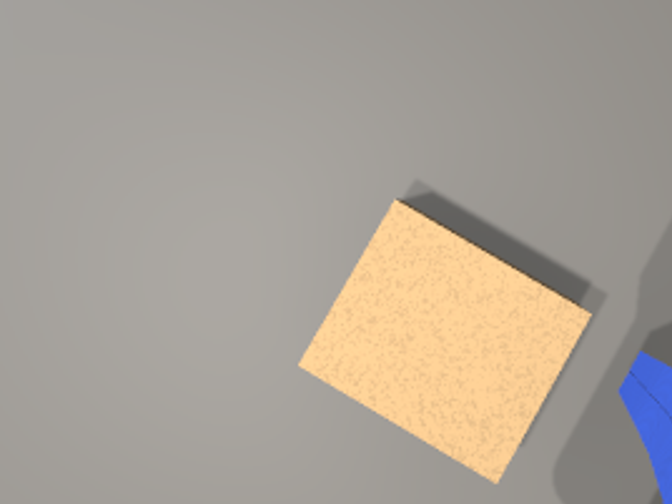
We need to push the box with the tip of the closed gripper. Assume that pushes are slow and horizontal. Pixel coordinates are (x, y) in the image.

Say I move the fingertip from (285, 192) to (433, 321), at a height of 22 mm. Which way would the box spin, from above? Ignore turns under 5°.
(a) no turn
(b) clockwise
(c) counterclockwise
a
